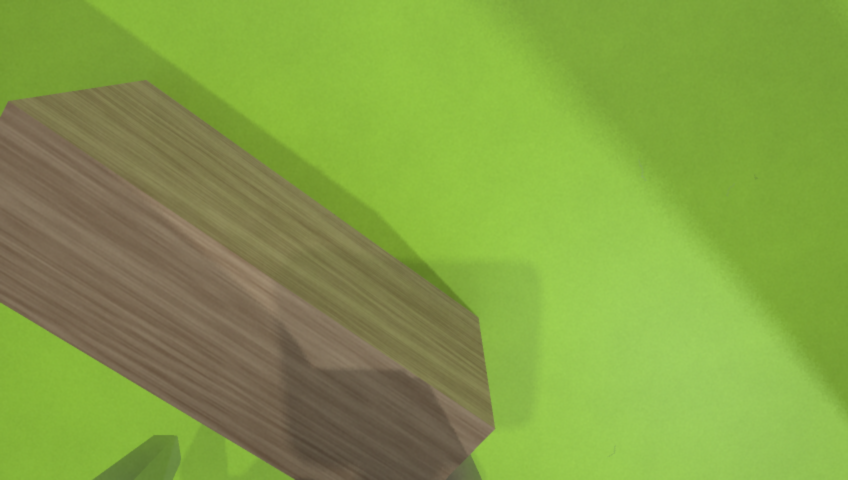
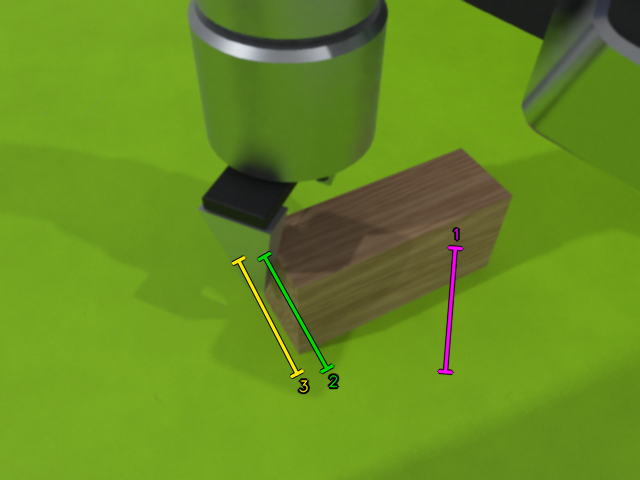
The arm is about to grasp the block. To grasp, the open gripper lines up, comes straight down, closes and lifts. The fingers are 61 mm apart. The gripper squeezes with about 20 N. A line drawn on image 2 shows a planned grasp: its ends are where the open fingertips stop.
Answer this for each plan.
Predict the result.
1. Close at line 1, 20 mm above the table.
A finger hits the block on the way in.
